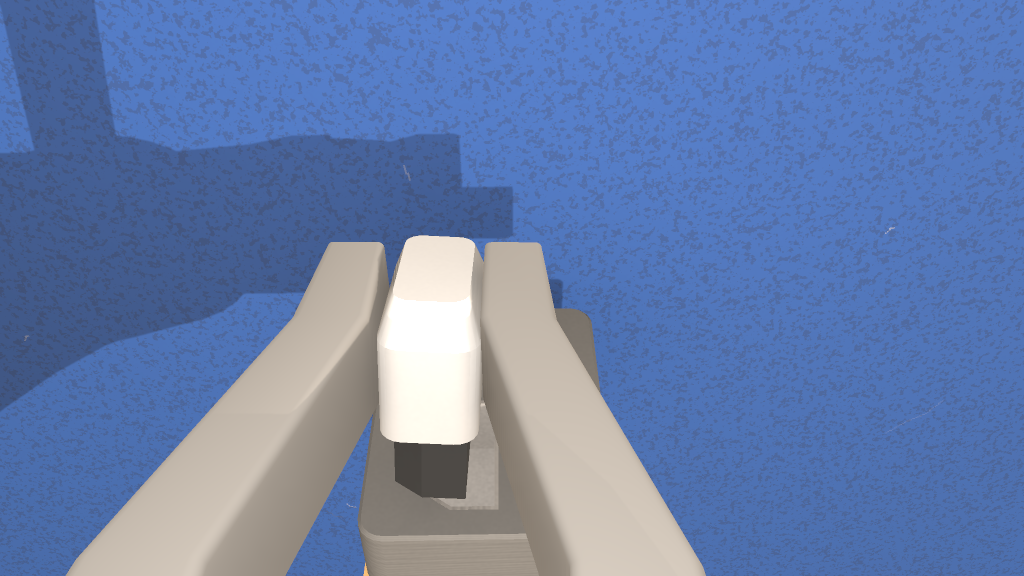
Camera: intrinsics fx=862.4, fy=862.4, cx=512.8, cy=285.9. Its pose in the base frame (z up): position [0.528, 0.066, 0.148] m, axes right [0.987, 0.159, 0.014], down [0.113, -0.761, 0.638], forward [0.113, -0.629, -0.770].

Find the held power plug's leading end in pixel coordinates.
[435, 451]
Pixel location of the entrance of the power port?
[460, 452]
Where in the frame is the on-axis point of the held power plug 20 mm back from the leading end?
[435, 354]
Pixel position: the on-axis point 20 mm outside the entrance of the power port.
[455, 372]
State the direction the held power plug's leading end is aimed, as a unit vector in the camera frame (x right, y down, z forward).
[-0.05, 0.87, 0.49]
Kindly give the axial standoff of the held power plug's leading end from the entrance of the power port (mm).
3 mm
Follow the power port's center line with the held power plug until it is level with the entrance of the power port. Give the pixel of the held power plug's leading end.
[436, 464]
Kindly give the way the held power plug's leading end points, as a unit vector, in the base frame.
[0.11, -0.98, 0.17]
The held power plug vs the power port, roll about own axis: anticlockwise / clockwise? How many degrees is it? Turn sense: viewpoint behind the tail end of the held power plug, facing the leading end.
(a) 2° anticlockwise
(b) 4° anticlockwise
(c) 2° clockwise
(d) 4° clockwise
c
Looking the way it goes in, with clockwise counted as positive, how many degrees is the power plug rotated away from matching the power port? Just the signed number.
+2
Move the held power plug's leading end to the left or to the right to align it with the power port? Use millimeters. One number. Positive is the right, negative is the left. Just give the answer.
+4
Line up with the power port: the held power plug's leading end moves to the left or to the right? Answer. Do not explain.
Right
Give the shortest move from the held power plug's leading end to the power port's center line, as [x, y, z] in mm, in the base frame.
[4.1, 0.7, -2.6]
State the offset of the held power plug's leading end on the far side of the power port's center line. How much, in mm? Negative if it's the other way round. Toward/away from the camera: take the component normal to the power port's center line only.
-2
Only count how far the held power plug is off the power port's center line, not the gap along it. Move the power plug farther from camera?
Yes
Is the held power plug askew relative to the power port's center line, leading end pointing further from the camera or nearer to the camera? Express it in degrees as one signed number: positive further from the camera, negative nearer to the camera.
-10
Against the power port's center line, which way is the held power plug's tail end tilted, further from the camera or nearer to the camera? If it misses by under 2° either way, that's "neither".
Further
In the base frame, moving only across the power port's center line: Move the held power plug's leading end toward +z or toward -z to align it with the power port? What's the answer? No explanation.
-z
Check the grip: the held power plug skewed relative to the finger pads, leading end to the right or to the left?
Left
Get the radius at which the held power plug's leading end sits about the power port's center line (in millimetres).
5 mm
